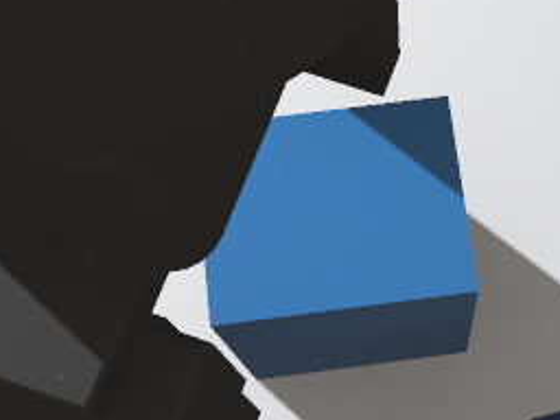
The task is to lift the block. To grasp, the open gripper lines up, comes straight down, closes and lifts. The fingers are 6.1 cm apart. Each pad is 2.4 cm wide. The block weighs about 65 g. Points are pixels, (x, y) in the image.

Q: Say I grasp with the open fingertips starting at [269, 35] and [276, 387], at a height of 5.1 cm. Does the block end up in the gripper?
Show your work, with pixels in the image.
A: Way in: clear.
Between the pads: nothing. They close 0.5 cm short of it.
Answer: No
